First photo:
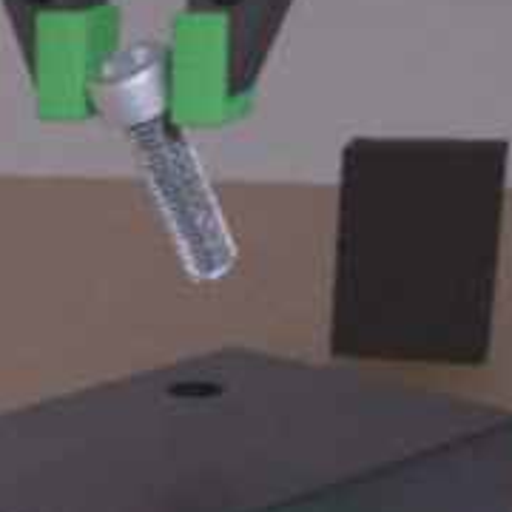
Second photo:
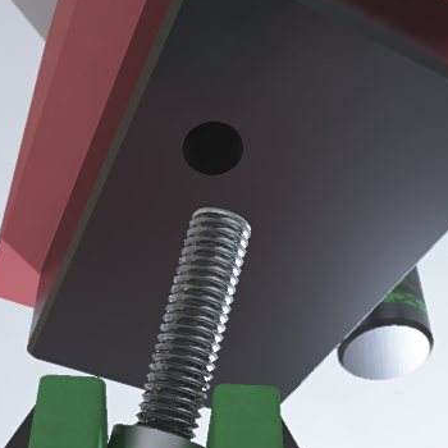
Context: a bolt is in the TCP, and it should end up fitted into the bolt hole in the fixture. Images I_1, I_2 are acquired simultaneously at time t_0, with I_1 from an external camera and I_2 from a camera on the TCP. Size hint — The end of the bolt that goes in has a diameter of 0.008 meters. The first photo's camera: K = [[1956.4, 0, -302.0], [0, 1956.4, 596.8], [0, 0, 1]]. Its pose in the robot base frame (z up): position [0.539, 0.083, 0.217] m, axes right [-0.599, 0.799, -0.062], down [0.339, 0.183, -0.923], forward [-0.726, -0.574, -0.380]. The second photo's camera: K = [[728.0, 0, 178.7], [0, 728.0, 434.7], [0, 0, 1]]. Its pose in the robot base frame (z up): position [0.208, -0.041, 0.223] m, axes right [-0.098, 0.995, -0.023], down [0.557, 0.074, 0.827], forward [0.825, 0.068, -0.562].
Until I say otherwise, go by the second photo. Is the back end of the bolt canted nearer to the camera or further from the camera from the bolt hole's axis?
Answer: Further
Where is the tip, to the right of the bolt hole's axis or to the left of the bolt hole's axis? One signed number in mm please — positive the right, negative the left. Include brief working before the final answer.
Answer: Tip at (221, 222), bolt hole at (212, 149)
Gap along the axis ≈ 18.5 mm
Pushed straight in, it lands at (220, 135)
Its miss has a component of 7.9 px to the right
Scale that way ≈ 7.0 px/mm
Offset = 7.9 / 7.0 = 1.1 mm
Final answer: 1.1
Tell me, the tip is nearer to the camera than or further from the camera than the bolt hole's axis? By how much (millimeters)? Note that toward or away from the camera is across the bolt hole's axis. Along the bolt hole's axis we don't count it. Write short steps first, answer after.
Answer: The second photo: tip at (221, 222), bolt hole at (212, 149)
The first photo: tip at (211, 264), bolt hole at (195, 389)
Let g be the gap along the axis, d the offset away from the second photo's camera, and s the offset to the right in the second photo
s ≈ 1.1 mm
In the second photo it looks 8.7 mm out along the axis: 0.56 g + 0.83 d - 0.01 s = 8.7
In the first photo it looks 18.3 mm out along the axis: 0.96 g - 0.28 d - 0.07 s = 18.3
Solving: g = 18.6 mm, d = -2.0 mm
Final answer: Nearer, 2.0 mm
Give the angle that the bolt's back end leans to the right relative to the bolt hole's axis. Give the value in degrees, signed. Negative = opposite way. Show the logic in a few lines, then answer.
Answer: Tip at (221, 222)
20 mm back along its center line: (181, 369)
If it were straight, that would be at (223, 340)
The difference has a component of 44.0 px to the left
At about 8.5 px/mm, that's 44.0 / 8.5 = 5.2 mm
Its back end leans asin(5.2 / 20) = 15° that way, so its tip points to the right
Final answer: -15
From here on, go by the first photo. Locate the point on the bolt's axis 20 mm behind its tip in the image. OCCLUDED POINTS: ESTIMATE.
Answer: (164, 153)
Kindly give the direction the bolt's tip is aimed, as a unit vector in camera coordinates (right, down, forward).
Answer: [0.47, 0.70, 0.54]
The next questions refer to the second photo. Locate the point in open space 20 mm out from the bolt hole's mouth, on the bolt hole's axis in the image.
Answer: (213, 243)
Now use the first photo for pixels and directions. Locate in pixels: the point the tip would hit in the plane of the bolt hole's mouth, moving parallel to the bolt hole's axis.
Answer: (206, 386)
